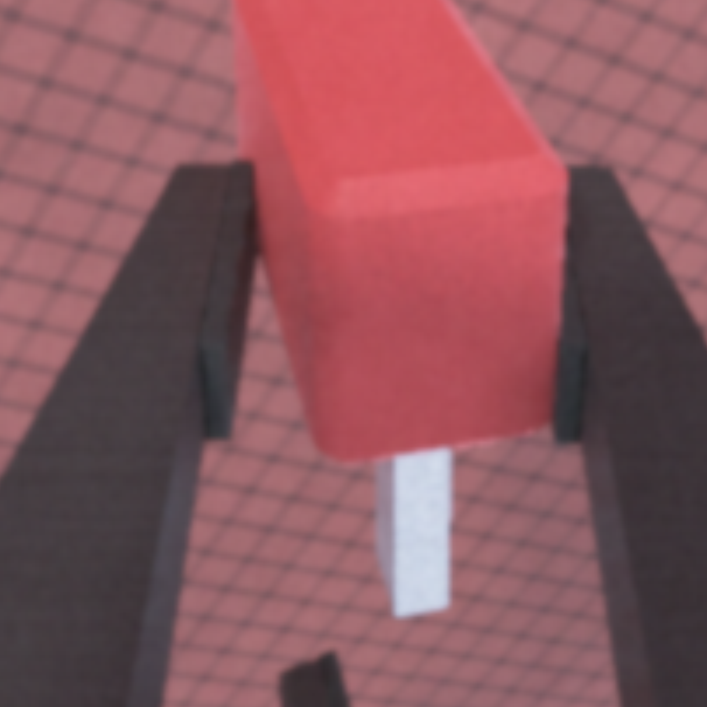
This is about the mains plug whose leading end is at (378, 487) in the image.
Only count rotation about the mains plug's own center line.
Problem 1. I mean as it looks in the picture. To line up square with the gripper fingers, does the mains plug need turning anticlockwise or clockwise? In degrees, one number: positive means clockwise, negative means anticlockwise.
13.7

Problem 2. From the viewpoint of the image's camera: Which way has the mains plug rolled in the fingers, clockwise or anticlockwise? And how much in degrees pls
13.7° anticlockwise

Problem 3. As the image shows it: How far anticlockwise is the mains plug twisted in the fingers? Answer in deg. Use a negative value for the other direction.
13.7
